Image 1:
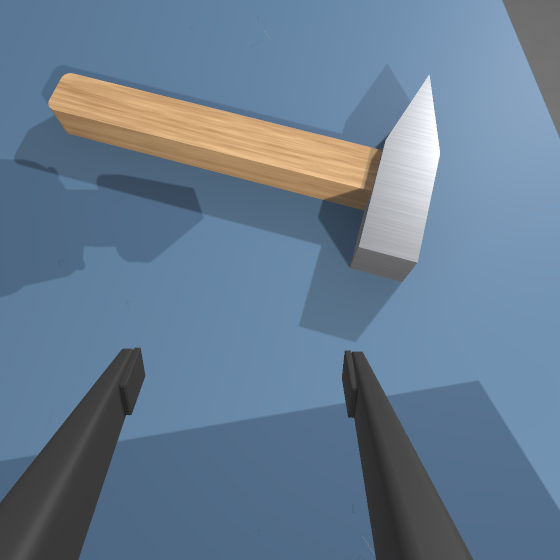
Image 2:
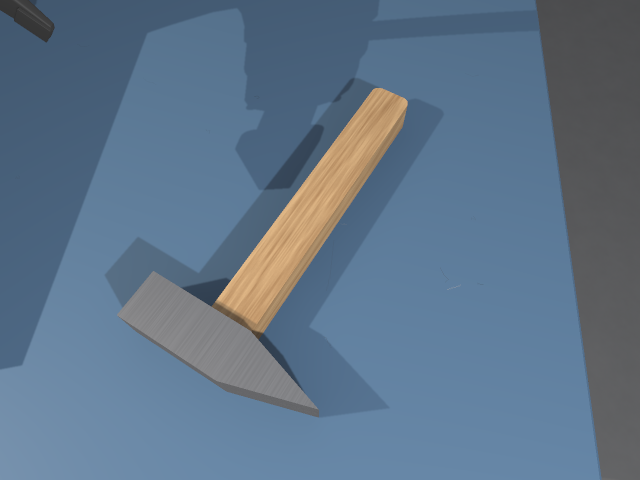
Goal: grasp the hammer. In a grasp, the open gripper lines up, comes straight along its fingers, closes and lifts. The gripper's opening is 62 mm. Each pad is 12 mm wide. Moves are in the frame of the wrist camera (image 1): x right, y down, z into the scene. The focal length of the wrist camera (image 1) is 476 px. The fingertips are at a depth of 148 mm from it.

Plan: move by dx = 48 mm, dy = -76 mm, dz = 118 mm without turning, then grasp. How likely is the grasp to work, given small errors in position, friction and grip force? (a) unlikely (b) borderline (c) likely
a

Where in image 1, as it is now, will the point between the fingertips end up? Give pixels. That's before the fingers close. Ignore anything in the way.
(345, 190)

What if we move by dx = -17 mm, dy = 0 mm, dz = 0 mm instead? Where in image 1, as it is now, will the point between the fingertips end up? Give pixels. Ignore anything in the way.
(189, 362)

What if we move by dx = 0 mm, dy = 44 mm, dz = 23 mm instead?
(248, 473)

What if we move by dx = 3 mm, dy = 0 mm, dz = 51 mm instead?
(260, 341)

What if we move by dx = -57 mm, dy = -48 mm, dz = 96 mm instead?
(146, 236)

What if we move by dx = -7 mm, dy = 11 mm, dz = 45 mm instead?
(235, 369)

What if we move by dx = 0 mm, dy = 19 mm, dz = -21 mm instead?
(237, 447)

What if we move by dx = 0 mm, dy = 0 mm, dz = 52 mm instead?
(252, 341)

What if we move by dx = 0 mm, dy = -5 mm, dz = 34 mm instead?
(250, 333)
